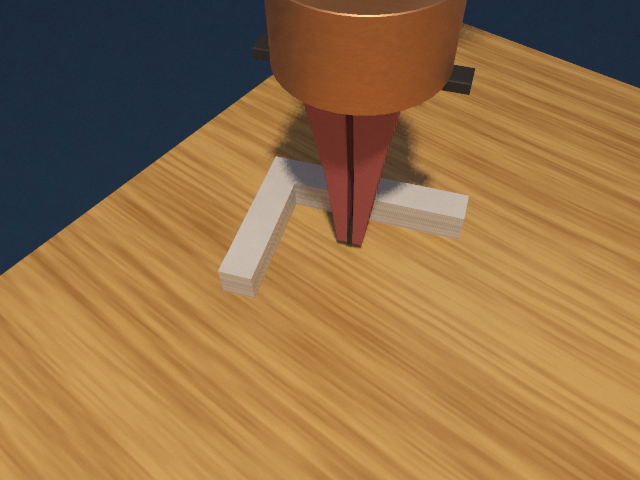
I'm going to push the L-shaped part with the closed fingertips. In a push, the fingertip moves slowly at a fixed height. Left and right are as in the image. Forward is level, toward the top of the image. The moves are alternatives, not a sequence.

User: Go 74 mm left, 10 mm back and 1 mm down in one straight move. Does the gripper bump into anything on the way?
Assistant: Yes

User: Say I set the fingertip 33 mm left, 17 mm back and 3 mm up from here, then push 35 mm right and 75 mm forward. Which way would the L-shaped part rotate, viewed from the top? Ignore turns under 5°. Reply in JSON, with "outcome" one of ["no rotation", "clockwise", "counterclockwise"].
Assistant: {"outcome": "no rotation"}

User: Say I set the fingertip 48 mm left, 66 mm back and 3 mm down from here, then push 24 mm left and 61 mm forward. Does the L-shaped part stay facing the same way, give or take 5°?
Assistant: No

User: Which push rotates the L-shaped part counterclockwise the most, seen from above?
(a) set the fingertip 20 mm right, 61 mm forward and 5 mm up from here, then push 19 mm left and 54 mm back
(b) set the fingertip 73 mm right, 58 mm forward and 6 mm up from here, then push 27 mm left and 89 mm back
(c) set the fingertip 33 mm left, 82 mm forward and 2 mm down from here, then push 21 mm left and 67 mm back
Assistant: (c)

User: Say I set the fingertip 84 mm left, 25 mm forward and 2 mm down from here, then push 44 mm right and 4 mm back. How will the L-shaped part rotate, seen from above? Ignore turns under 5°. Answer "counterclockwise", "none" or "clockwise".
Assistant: none

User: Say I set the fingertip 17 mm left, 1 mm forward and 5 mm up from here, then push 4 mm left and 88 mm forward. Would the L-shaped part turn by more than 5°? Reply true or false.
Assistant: false

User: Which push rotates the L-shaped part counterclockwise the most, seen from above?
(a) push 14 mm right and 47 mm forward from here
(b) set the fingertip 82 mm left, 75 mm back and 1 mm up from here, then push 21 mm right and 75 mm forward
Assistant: (a)

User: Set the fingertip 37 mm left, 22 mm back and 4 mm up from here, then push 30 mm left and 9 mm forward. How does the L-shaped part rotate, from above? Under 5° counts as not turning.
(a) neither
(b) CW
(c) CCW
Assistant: b

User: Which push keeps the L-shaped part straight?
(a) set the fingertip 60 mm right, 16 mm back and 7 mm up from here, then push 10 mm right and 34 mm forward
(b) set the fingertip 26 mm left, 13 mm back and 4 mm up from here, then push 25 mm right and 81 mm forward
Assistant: (b)

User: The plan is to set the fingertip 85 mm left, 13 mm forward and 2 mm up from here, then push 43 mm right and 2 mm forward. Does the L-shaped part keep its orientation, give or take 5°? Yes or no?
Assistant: Yes

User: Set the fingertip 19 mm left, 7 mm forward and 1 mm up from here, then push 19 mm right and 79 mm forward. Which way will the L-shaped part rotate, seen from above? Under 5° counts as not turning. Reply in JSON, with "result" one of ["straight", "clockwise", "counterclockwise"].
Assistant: {"result": "straight"}
